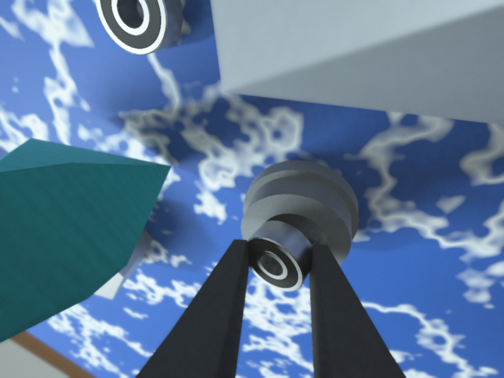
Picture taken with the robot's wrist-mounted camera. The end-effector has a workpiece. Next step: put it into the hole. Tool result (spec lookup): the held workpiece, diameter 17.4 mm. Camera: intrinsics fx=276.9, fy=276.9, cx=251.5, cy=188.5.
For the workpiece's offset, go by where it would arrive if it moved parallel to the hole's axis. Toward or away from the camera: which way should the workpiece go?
Toward the camera

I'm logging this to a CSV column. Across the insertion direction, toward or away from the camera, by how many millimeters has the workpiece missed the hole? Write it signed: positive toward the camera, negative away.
-0.9

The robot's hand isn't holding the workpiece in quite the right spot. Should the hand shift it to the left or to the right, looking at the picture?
It should shift it to the right.

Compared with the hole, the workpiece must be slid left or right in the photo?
Right

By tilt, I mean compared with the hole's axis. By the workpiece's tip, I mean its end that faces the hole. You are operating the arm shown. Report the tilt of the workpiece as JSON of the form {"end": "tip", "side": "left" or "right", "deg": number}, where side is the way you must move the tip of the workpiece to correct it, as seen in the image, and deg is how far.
{"end": "tip", "side": "left", "deg": 17}

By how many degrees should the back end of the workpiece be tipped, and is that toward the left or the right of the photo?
17°, toward the right.
